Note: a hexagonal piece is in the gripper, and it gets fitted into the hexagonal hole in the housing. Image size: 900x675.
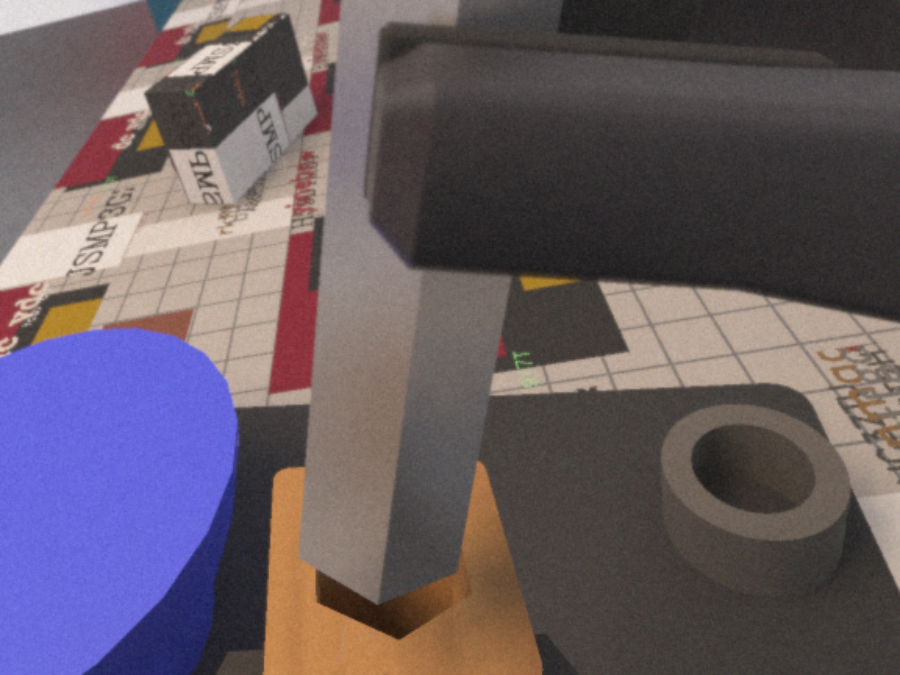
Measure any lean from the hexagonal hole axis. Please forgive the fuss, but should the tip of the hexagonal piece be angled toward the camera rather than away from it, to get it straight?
No
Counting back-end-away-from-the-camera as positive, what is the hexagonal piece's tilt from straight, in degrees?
3 degrees
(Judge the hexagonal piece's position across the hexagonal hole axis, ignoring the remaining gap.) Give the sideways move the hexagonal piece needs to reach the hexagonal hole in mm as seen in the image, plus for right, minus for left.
+1.1 mm
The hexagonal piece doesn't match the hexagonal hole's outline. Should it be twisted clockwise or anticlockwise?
anticlockwise
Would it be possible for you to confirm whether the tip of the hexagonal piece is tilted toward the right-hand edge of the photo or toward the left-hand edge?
It is tilted toward the left-hand edge.
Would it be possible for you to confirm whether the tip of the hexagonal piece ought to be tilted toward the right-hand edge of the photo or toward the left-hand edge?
It ought to be tilted toward the right-hand edge.
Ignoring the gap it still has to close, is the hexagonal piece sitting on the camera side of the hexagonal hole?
Yes
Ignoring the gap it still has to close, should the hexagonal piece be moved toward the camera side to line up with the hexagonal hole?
No
